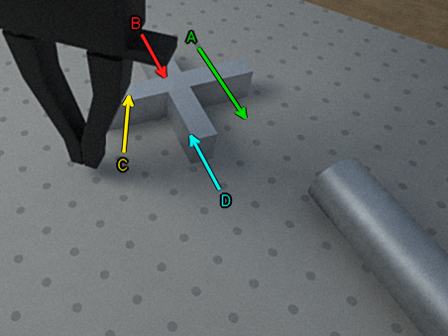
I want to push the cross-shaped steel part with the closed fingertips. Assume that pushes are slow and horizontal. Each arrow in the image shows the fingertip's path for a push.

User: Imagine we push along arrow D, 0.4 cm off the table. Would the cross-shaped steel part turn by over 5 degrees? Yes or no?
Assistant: No
